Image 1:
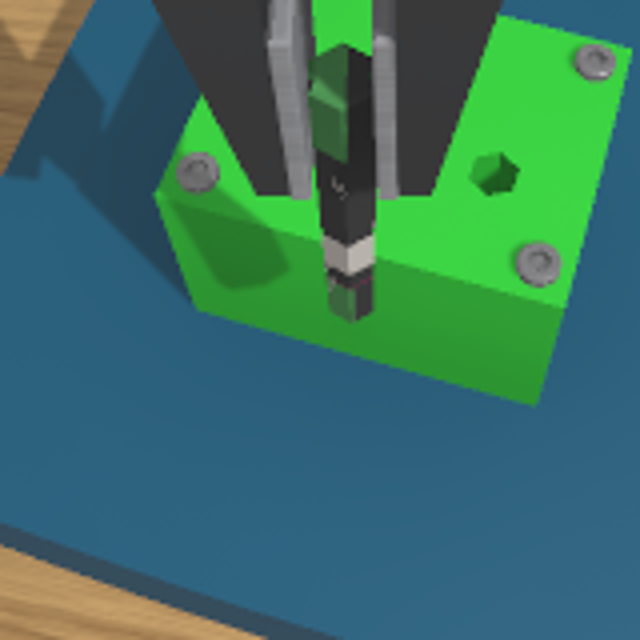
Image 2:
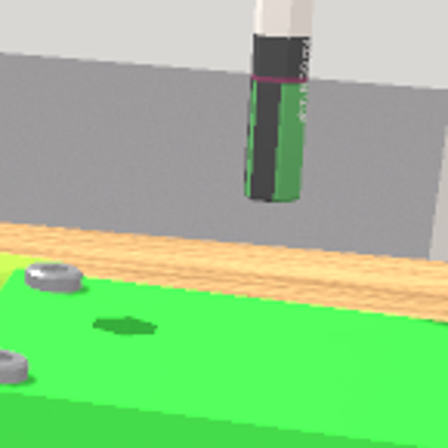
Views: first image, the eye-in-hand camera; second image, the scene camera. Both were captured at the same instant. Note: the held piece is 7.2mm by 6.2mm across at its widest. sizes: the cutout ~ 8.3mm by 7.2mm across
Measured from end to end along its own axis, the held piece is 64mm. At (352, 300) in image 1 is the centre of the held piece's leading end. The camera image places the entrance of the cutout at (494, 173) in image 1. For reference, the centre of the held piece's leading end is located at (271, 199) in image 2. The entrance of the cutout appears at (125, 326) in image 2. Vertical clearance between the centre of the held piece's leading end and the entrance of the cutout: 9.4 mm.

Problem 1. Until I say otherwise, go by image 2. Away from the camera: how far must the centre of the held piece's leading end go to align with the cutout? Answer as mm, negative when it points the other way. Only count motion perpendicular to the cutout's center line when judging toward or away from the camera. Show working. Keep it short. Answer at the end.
Image 2: leading end at (271, 199), cutout at (125, 326)
Image 1: leading end at (352, 300), cutout at (494, 173)
Let g be the gap along the axis, d the offset away from image 2's camera, and s the offset to the right in image 2
s ≈ 15.4 mm
In image 2 it looks 17.3 mm out along the axis: 0.96 g + 0.28 d - 0.01 s = 17.3
In image 1 it looks -19.9 mm out along the axis: 0.52 g - 0.86 d + 0.06 s = -19.9
Solving: g = 9.5 mm, d = 29.9 mm
So: -29.9
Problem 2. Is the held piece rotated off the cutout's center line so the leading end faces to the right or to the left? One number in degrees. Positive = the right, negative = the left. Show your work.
Leading end at (271, 199)
20 mm back along its center line: (282, 36)
If it were straight, that would be at (290, 39)
The difference has a component of 8.1 px to the left
At about 8.39 px/mm, that's 8.1 / 8.39 = 1.0 mm
Its upper end leans asin(1.0 / 20) = 3° that way, so its leading end points to the right
So: 3
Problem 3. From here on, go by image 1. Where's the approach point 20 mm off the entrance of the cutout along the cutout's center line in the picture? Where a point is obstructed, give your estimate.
(503, 102)
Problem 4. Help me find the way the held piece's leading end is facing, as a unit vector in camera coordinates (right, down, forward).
[-0.03, 0.34, 0.94]
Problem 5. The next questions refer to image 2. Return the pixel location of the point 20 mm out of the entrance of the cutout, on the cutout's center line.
(142, 158)
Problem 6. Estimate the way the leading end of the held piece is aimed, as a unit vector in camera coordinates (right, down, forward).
[-0.03, 0.97, 0.23]
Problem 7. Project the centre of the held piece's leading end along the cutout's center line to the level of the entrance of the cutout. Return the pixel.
(262, 272)
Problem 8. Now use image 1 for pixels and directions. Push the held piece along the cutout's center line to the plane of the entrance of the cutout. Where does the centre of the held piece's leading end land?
(354, 327)
